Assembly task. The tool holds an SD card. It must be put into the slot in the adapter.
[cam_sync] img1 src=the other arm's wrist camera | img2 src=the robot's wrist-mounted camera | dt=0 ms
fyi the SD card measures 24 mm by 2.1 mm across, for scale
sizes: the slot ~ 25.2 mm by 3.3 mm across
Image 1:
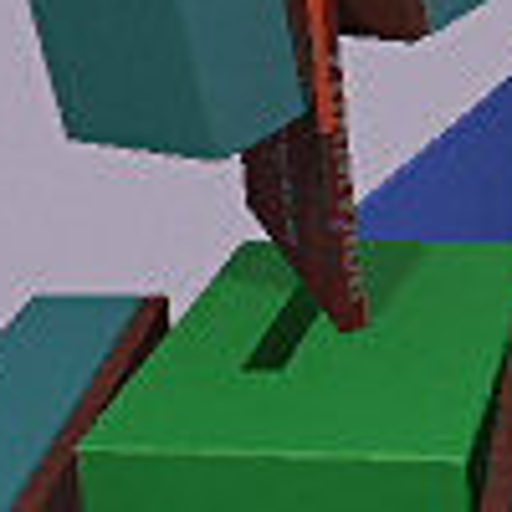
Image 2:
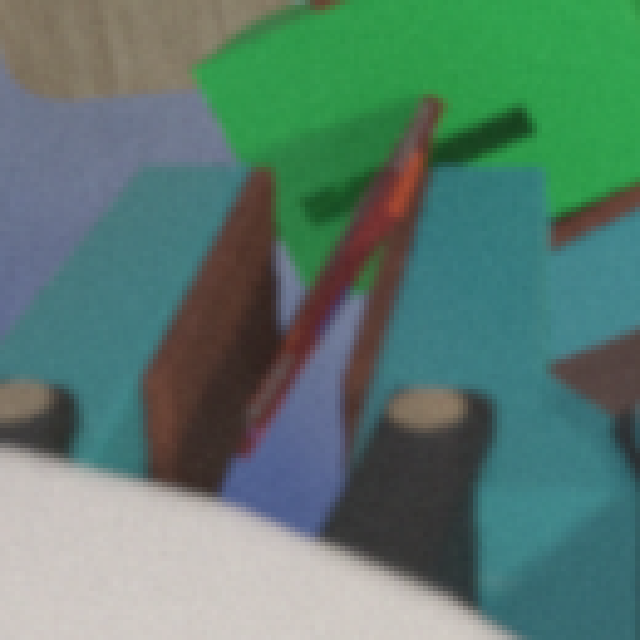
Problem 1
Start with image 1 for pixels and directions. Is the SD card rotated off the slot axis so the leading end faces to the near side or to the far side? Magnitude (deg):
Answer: far side, 9.8°

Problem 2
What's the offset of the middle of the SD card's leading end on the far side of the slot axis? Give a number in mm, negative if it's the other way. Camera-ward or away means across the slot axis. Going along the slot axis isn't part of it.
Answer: +4.7

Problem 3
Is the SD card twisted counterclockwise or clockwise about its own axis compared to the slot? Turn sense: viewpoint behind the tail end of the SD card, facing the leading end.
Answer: counterclockwise

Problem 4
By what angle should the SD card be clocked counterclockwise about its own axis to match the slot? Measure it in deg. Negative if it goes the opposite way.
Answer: -32.0

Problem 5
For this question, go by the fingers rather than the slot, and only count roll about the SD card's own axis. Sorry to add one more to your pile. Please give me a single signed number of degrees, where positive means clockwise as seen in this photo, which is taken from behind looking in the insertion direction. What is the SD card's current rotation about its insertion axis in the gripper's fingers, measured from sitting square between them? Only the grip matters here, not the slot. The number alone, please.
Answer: 31.7
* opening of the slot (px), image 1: (302, 308)
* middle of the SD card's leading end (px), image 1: (302, 264)
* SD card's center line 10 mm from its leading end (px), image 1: (291, 156)
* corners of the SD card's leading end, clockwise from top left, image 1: (246, 208), (269, 202), (365, 329), (340, 336)
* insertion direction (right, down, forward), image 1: [0.03, 0.99, 0.17]
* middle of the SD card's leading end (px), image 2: (373, 201)
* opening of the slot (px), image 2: (416, 167)
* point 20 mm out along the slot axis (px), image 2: (349, 253)
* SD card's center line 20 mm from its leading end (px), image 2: (337, 277)
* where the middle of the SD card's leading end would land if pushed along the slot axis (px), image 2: (380, 193)
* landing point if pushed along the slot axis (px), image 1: (303, 287)
